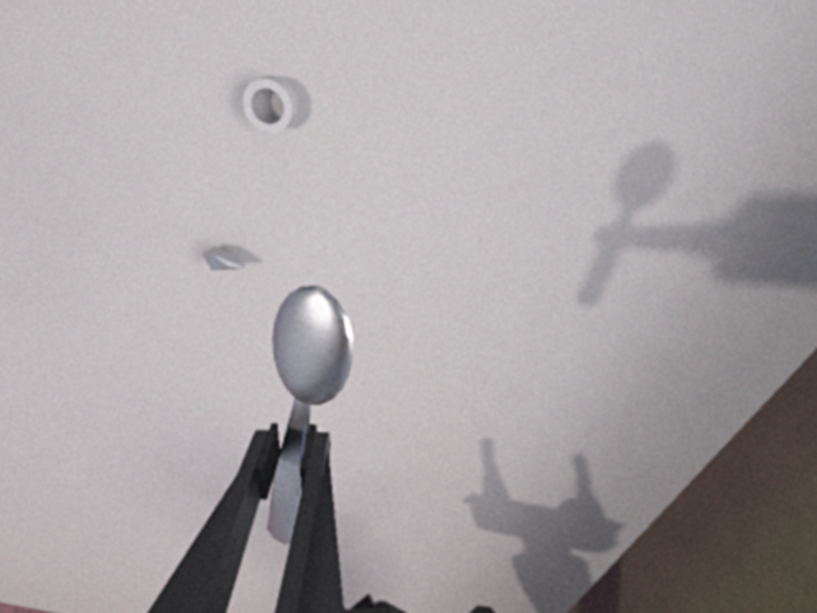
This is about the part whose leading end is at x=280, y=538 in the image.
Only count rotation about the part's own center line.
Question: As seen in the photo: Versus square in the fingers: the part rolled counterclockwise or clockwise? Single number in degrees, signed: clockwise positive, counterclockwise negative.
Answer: 24

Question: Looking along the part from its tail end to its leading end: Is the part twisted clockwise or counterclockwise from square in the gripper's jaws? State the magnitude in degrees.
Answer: 24° clockwise

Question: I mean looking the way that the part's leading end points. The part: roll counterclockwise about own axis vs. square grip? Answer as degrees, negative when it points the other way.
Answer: -24

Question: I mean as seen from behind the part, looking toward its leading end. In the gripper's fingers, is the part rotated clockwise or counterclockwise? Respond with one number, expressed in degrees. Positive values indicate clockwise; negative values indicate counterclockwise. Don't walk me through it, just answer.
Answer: 24
